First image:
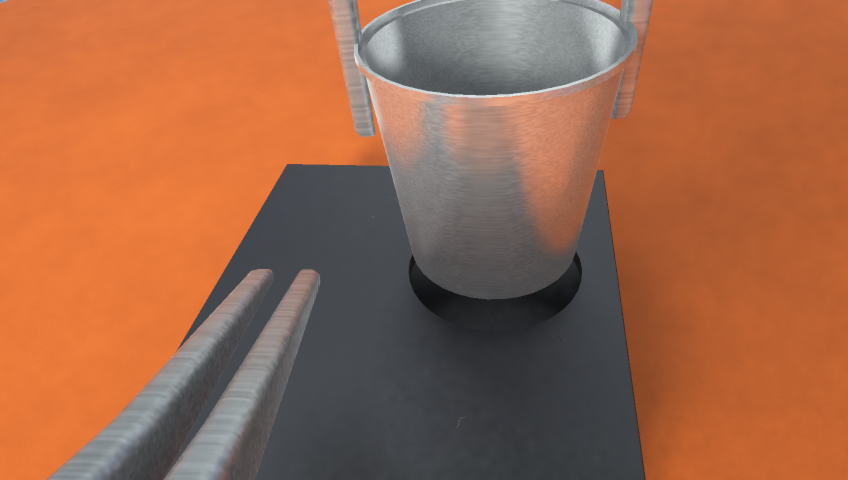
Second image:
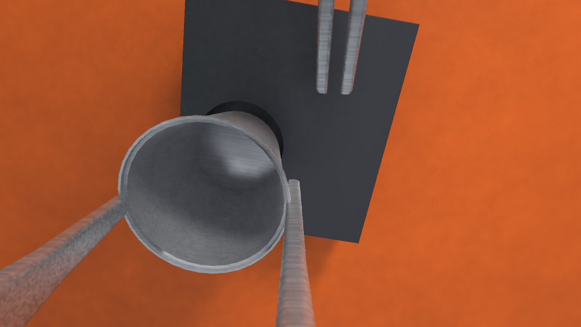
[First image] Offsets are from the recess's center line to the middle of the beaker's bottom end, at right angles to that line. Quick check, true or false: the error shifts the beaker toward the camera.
False
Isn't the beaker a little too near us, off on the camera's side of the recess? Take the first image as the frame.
No
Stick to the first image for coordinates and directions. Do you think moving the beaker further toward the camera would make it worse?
No
